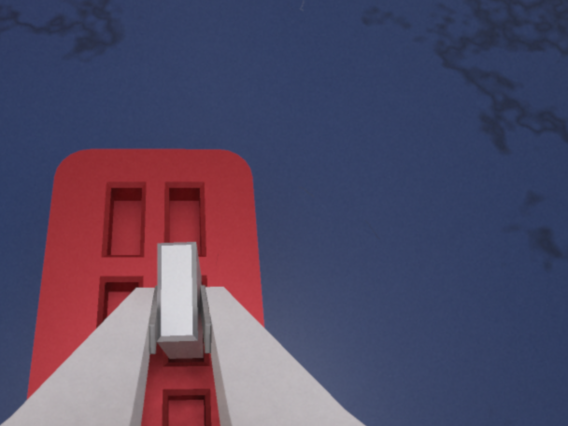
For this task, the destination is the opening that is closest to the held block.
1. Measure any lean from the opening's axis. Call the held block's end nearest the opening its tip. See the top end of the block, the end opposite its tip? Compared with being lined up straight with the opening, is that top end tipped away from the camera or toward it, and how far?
Toward the camera, 5 degrees.
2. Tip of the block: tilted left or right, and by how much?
Right by 5°
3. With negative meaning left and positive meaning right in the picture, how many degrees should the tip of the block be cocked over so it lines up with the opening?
-5°
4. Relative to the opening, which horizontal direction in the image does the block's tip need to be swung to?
Left
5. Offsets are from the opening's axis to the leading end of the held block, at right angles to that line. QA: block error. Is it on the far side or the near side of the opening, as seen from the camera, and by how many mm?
Near side, 0.9 mm
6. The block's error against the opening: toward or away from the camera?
Toward
